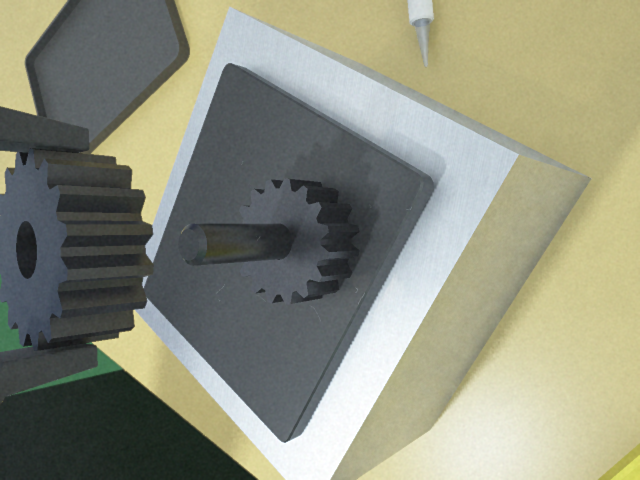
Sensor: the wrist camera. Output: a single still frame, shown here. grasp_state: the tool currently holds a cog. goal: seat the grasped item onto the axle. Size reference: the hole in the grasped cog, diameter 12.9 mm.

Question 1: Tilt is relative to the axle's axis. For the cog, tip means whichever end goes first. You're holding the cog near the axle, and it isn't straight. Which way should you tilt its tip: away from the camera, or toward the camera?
away

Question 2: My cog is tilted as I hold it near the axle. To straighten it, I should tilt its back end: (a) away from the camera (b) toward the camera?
b

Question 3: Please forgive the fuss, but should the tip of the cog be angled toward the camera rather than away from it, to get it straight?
No

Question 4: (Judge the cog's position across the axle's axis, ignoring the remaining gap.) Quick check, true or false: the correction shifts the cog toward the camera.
False

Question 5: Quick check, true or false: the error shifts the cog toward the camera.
True

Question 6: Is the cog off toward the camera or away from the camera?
toward the camera
